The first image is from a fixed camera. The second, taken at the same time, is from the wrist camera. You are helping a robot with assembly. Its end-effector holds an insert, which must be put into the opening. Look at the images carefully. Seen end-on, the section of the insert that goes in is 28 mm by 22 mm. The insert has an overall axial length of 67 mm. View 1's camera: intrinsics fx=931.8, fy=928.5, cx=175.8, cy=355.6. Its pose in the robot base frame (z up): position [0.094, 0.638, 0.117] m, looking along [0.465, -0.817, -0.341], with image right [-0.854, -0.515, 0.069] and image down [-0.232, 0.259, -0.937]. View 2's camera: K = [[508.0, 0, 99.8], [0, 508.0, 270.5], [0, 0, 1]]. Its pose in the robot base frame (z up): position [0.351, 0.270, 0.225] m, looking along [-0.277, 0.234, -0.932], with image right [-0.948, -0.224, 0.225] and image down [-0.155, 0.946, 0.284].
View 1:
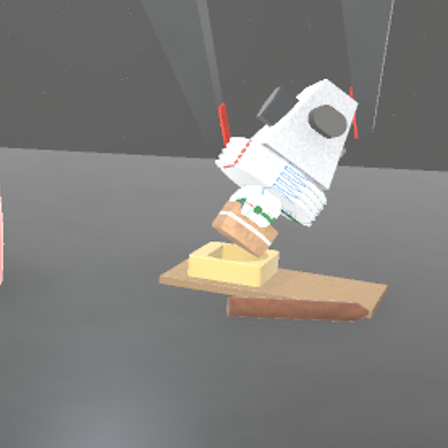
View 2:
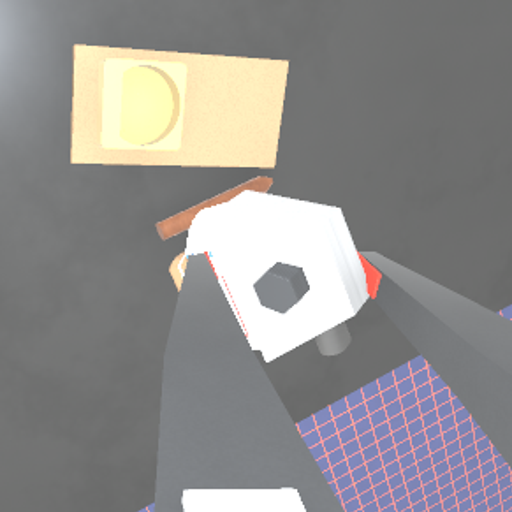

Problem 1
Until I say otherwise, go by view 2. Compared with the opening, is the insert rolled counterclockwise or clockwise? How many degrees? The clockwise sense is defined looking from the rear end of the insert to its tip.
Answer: Counterclockwise, 23 degrees
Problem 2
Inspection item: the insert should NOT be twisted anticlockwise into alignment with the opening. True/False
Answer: True
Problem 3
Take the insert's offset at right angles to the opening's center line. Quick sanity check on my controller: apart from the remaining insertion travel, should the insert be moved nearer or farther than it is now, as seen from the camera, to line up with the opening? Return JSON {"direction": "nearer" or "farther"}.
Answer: {"direction": "nearer"}
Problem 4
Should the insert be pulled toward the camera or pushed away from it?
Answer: pulled
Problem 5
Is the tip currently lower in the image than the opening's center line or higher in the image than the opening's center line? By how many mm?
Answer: Lower, 60.2 mm
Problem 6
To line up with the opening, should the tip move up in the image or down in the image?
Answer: Up
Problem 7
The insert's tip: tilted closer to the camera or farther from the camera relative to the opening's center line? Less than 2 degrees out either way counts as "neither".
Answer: Closer
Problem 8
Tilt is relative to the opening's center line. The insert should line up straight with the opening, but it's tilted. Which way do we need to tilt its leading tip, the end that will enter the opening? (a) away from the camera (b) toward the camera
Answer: a
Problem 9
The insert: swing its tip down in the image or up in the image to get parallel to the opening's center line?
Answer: Up
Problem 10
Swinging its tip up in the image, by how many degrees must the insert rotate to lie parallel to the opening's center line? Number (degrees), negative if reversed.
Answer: 30
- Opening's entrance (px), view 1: (235, 252)
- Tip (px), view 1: (231, 238)
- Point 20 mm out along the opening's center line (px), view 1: (239, 211)
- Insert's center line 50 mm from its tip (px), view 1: (305, 132)
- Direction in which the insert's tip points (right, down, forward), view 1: [-0.57, 0.82, 0.07]
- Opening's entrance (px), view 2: (144, 106)
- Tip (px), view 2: (190, 284)
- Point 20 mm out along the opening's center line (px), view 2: (160, 105)
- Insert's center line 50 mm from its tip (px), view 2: (298, 268)
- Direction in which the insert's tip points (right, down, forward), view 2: [-0.60, 0.13, 0.79]
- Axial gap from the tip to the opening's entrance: 23.0 mm
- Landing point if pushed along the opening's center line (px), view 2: (170, 269)
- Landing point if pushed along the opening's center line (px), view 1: (226, 294)
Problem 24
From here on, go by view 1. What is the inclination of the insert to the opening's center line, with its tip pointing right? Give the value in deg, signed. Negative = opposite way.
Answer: -30
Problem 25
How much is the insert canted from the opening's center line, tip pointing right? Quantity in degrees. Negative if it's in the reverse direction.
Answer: -30
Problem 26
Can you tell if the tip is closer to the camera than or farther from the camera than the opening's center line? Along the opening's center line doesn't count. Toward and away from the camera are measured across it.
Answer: Closer
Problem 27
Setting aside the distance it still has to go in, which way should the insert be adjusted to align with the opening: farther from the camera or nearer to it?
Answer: Farther
